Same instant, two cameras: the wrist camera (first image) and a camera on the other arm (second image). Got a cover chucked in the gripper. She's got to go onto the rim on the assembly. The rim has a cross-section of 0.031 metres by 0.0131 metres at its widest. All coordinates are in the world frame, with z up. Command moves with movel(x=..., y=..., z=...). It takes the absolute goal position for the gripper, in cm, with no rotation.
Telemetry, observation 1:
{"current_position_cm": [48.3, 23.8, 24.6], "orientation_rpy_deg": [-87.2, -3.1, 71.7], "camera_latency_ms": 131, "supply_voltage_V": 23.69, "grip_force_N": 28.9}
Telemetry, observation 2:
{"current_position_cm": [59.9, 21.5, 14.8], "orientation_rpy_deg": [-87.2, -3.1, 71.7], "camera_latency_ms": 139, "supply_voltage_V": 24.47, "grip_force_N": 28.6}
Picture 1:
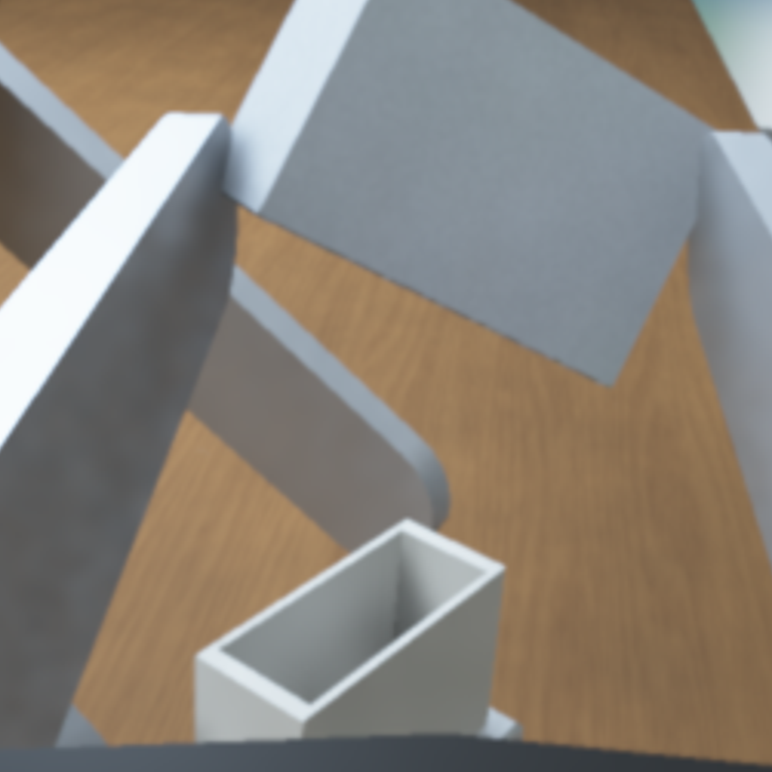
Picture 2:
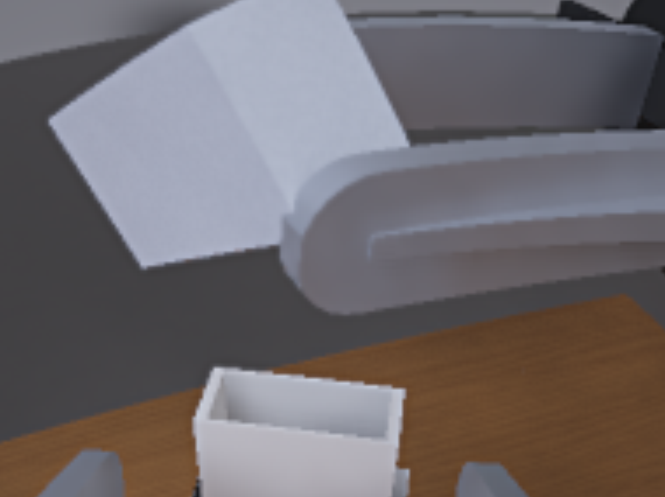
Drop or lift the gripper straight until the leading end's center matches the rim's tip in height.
movel(x=59.9, y=21.5, z=11.6)
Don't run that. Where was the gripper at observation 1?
[48.3, 23.8, 24.6]
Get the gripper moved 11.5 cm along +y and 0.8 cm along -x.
movel(x=59.1, y=33.0, z=14.8)
